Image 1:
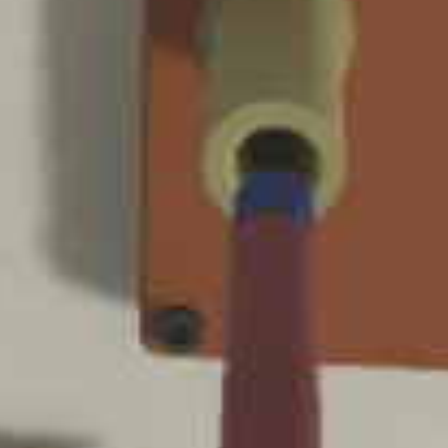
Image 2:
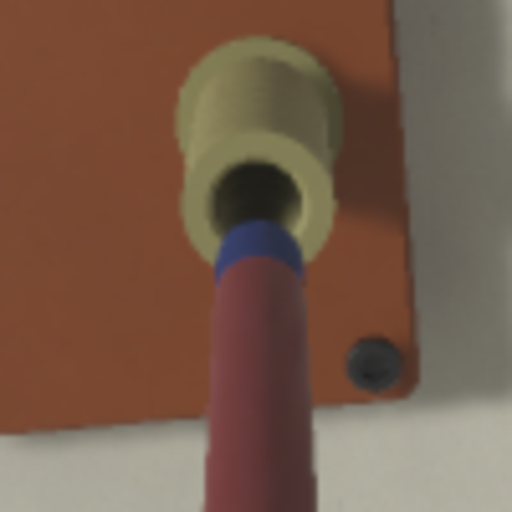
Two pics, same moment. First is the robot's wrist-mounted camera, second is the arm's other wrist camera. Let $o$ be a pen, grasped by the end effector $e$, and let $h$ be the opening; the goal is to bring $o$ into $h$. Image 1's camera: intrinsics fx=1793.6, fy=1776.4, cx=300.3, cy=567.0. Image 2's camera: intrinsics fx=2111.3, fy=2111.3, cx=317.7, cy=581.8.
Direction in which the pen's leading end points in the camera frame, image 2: [-0.03, -0.47, 0.88]

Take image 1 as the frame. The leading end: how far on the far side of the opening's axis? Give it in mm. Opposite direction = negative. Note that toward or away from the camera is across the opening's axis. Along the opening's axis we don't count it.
-1.8

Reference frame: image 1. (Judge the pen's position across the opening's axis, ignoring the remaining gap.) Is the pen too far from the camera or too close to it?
Too close to the camera, by 1.8 mm.

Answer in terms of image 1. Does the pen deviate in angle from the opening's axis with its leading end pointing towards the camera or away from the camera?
Away

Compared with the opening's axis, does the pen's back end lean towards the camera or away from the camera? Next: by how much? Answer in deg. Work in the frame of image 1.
Towards, 3°
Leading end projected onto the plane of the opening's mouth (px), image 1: (274, 151)
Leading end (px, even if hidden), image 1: (274, 203)
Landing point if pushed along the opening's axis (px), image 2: (260, 225)
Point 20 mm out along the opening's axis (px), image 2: (256, 266)

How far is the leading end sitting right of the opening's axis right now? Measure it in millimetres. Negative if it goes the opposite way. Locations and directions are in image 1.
0.0
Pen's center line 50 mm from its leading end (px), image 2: (260, 490)
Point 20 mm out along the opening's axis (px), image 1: (273, 260)
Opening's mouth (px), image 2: (258, 206)
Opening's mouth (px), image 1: (274, 167)
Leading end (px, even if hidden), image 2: (259, 259)
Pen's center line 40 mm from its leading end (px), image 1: (271, 411)
